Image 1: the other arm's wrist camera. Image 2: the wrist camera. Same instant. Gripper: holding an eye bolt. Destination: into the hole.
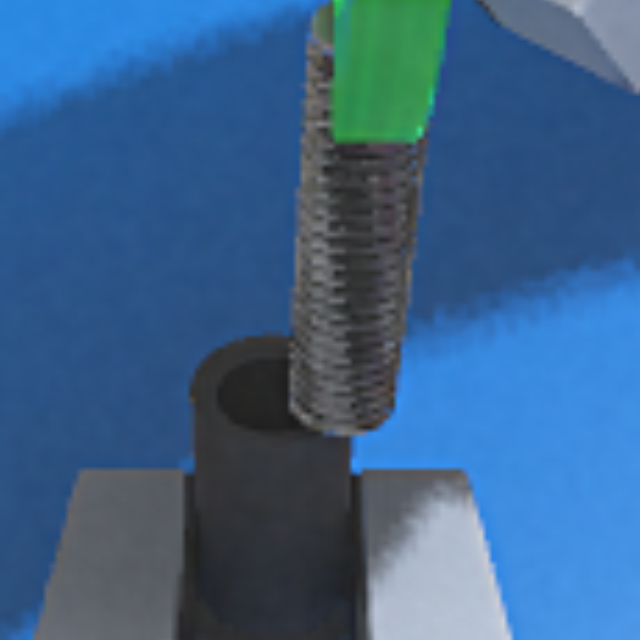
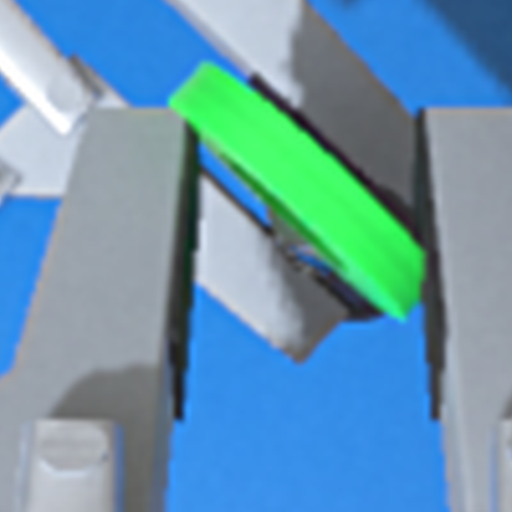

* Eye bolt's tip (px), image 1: x=341, y=402
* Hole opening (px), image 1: x=272, y=387
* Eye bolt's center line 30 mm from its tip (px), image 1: x=373, y=30
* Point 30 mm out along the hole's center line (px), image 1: x=272, y=23
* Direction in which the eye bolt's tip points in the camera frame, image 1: [-0.03, 0.65, 0.76]
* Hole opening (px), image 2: x=366, y=235
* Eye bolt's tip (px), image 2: x=313, y=242
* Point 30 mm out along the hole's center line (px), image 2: x=378, y=195
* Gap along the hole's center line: 2.0 mm
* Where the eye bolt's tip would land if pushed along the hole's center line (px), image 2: x=313, y=244
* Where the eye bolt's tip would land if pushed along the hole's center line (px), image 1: x=341, y=423

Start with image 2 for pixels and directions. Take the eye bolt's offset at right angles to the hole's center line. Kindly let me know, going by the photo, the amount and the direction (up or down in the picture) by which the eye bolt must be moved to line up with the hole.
Up, 1.0 mm

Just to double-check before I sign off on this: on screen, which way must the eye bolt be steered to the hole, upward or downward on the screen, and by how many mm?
Upward, 1.0 mm

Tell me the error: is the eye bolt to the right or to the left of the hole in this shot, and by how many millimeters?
To the left, 6.3 millimeters

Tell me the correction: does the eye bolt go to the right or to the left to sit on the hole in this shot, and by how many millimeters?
To the right, 6.3 millimeters

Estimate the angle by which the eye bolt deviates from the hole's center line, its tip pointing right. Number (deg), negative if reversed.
1.6

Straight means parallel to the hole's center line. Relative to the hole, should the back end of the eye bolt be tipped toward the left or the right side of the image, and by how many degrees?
Toward the right side, 1.6 degrees
